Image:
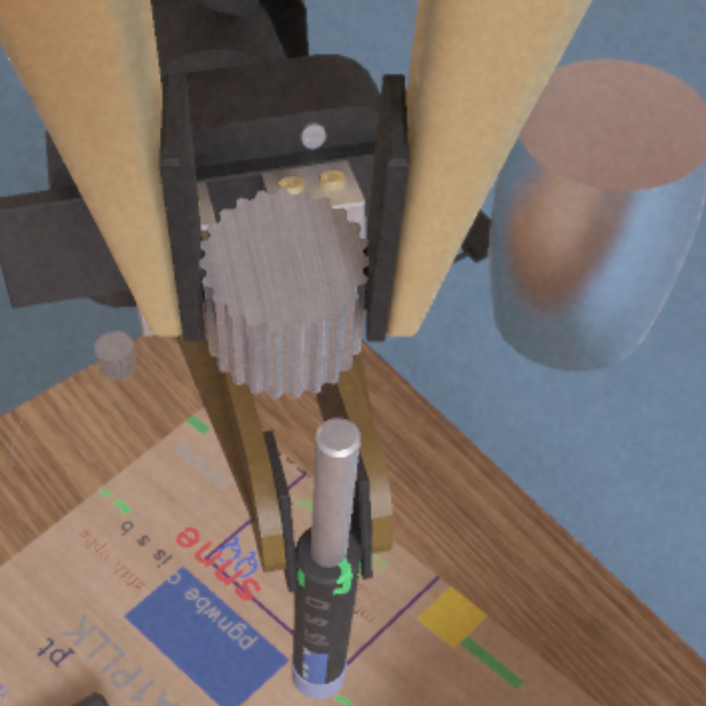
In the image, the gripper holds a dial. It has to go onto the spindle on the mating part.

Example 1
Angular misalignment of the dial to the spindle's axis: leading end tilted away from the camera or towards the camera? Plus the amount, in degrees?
0 degrees

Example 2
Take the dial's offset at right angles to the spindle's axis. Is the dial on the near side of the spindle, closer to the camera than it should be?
No

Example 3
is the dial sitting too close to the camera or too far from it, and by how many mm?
too far from the camera, 8 mm
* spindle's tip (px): (338, 435)
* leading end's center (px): (284, 330)
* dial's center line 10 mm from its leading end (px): (284, 280)
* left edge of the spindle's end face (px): (320, 434)
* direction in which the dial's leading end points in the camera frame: [0.00, 0.41, 0.91]
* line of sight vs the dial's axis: 33 degrees
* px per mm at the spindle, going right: 8.2
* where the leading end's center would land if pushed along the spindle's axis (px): (284, 376)
